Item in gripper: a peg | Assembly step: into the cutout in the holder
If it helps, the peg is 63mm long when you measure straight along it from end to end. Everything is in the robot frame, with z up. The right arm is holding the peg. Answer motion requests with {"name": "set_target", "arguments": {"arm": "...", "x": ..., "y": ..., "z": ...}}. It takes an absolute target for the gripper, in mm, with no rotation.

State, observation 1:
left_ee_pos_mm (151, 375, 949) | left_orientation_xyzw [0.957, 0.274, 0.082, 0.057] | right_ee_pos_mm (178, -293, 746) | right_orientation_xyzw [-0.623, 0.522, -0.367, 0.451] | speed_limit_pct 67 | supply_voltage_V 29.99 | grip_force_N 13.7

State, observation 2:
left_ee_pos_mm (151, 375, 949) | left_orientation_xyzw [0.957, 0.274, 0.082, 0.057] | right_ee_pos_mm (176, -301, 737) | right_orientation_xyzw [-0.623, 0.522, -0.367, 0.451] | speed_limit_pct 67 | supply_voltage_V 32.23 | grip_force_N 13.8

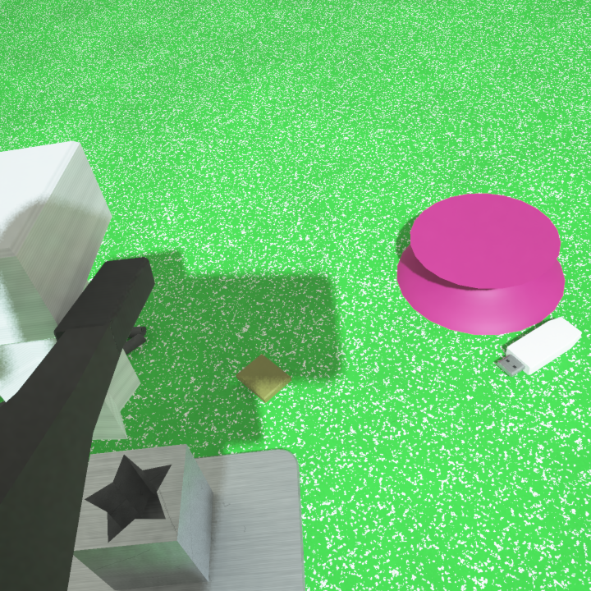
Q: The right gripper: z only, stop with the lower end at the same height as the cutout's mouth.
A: {"name": "set_target", "arguments": {"arm": "right", "x": 176, "y": -301, "z": 694}}

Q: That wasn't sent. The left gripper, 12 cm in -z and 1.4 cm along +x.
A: {"name": "set_target", "arguments": {"arm": "left", "x": 165, "y": 375, "z": 829}}
